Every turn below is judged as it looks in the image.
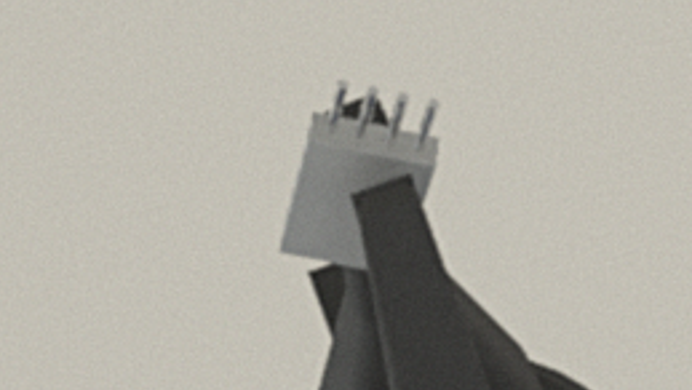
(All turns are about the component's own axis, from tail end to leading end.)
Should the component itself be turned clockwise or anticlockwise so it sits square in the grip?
anticlockwise
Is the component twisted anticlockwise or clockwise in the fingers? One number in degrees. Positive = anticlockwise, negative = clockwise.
-25
